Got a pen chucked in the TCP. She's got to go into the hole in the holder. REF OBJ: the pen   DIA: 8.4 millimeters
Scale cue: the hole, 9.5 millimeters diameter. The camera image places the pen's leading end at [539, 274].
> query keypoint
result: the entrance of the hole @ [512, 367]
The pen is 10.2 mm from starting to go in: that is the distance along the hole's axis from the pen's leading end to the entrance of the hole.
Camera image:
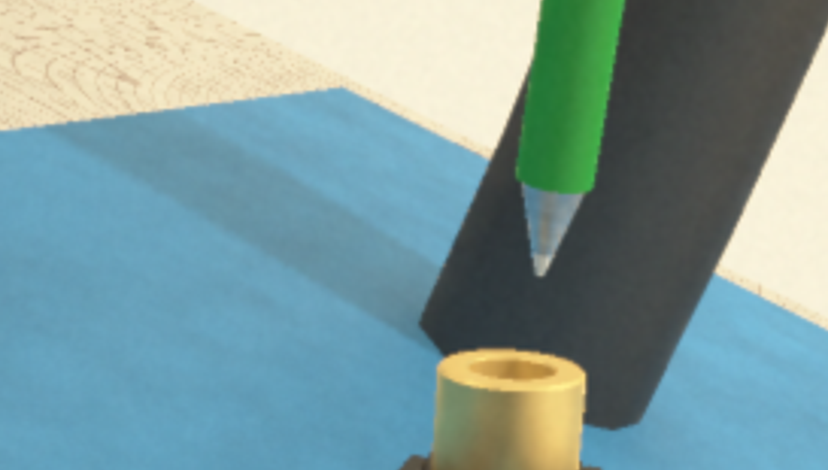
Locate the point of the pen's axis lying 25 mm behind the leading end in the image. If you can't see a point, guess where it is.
[574, 51]

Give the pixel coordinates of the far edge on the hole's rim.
[513, 357]

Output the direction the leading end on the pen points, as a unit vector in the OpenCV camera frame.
[-0.16, 0.92, 0.36]

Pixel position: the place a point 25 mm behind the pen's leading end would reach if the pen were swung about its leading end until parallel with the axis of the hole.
[556, 44]

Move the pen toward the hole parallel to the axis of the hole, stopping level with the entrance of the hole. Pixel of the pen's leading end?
[533, 364]

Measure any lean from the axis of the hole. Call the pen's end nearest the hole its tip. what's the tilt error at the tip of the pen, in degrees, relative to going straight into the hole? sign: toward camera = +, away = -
-11.3°

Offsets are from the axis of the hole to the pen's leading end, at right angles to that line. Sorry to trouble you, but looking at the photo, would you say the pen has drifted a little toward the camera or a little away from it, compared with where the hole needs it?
away

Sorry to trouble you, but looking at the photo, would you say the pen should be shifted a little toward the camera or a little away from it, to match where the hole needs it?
toward

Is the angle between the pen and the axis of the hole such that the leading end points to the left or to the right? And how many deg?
left, 4.4 degrees
